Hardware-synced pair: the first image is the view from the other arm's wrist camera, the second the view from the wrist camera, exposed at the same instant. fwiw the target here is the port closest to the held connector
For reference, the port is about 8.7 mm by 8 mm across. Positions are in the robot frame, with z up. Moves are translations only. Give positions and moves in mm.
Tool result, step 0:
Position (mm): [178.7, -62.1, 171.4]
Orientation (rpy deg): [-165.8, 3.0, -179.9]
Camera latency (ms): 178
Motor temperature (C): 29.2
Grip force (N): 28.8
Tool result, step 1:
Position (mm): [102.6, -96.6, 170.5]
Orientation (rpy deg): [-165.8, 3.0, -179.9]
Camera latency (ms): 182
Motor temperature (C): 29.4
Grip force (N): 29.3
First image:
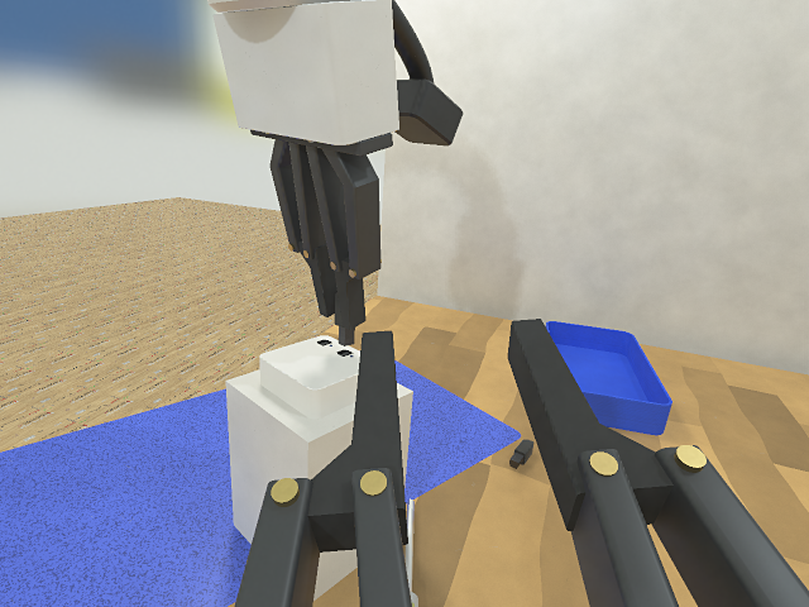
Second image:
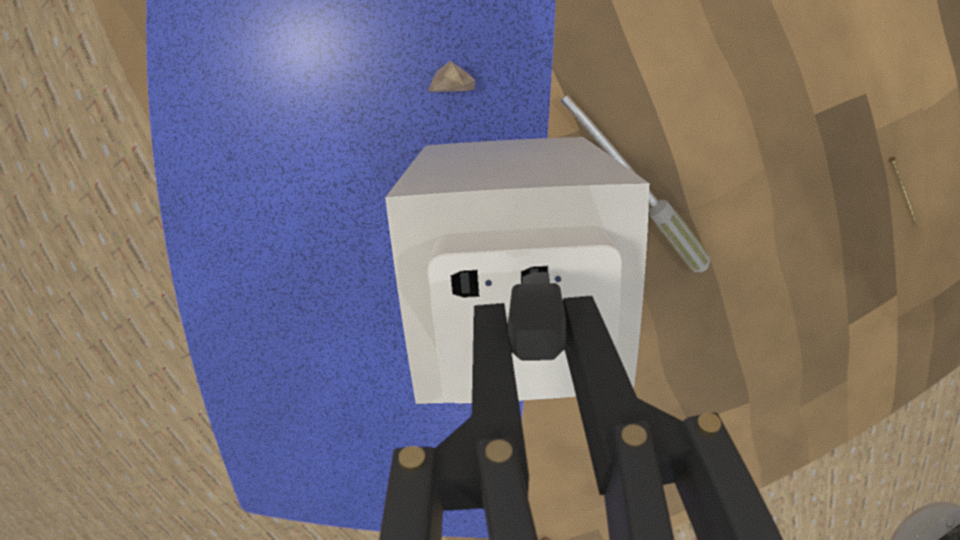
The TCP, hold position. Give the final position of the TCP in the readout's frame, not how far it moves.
[102.6, -96.6, 170.5]
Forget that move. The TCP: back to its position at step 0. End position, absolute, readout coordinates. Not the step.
[178.7, -62.1, 171.4]
